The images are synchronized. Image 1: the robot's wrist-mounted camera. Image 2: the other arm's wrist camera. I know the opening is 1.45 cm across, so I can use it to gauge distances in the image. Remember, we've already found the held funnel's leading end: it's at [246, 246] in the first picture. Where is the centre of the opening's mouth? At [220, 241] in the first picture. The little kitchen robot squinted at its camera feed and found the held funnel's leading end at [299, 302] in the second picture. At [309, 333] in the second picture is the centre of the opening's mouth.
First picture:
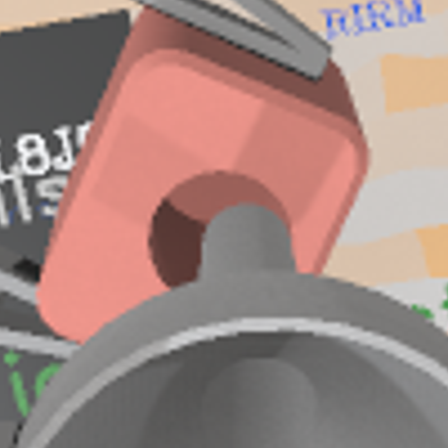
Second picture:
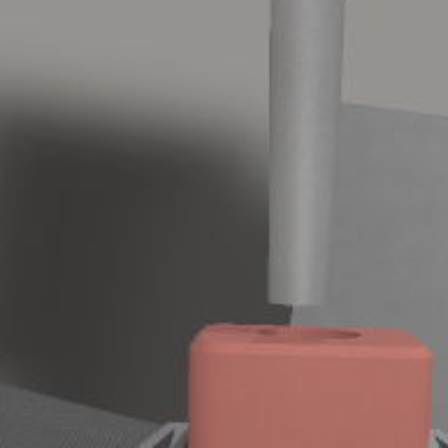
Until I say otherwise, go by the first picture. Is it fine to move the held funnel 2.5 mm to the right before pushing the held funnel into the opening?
Not yet. That move goes the wrong way. Shift the held funnel 2.5 mm to the left. Then push it straight in.
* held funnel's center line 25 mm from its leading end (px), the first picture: [252, 324]
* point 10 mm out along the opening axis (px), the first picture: [221, 269]
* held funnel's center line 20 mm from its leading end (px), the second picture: [303, 161]
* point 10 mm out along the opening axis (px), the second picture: [311, 262]
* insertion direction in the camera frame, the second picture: [-0.03, 1.00, 0.09]
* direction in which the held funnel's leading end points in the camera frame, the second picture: [-0.03, 1.00, 0.09]
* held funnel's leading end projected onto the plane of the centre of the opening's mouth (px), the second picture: [298, 331]
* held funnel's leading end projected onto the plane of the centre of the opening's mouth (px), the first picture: [245, 235]
